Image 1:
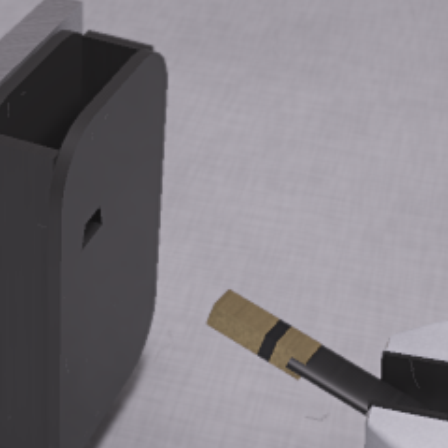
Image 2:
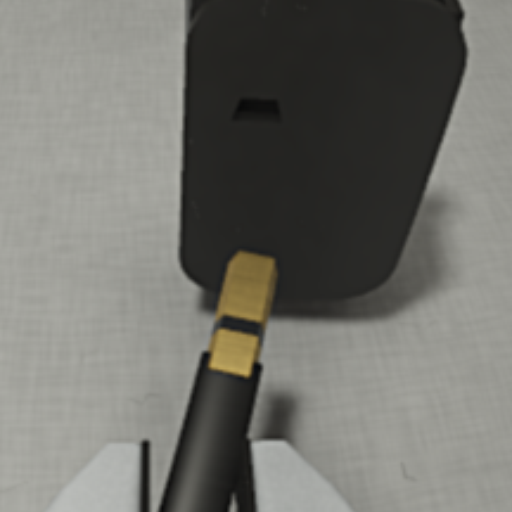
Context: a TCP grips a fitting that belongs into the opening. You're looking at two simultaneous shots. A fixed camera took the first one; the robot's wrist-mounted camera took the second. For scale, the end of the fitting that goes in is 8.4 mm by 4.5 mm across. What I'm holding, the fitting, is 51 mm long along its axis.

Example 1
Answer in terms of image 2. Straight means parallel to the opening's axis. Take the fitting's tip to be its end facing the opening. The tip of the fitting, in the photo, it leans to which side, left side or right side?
right

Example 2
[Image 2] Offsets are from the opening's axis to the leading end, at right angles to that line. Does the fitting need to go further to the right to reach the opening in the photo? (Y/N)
Y

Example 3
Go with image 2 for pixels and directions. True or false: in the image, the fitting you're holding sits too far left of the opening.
True

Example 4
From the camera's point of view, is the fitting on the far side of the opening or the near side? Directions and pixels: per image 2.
The far side

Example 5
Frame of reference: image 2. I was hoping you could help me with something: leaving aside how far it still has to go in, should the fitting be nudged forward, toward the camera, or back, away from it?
forward

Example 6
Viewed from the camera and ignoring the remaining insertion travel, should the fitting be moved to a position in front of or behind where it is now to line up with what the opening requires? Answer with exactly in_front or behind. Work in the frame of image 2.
in_front

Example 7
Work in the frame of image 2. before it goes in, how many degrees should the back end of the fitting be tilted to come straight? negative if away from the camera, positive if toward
+8°

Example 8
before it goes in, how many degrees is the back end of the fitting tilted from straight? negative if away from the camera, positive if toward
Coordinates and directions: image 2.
-8°
